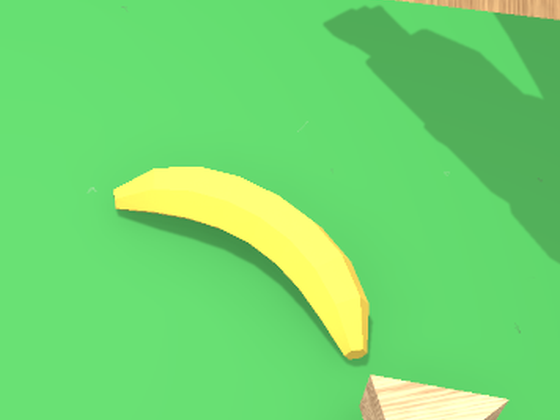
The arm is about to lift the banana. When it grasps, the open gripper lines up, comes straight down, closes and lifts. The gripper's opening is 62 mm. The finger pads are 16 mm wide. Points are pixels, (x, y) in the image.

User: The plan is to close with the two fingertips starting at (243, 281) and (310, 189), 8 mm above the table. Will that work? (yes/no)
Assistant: yes
